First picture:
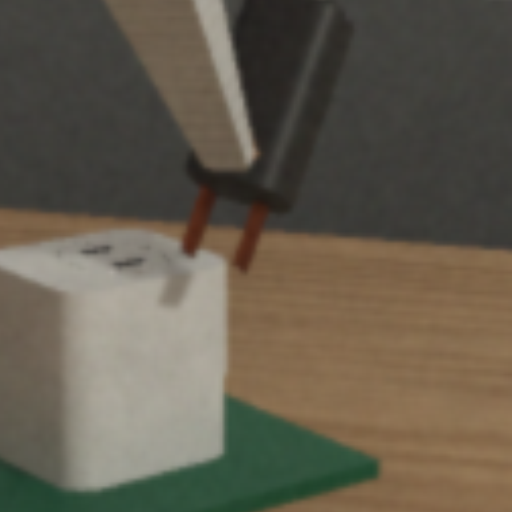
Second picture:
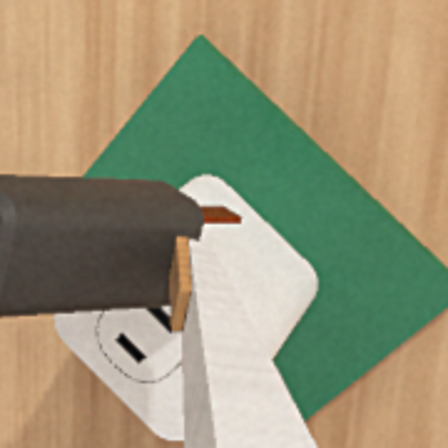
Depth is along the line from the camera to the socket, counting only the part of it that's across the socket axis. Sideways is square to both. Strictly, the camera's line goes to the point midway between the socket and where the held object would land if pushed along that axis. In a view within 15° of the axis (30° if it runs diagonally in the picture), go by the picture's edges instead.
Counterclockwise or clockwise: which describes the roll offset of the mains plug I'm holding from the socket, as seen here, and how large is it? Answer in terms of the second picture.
Counterclockwise, 29°.

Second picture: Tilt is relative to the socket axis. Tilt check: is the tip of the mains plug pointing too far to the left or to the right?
right

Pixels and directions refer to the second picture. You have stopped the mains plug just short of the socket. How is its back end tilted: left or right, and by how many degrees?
Left, 30°

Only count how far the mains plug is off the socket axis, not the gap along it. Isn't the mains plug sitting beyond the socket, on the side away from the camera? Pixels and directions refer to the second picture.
No

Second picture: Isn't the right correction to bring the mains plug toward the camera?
No

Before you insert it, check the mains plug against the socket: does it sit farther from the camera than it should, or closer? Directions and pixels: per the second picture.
Closer
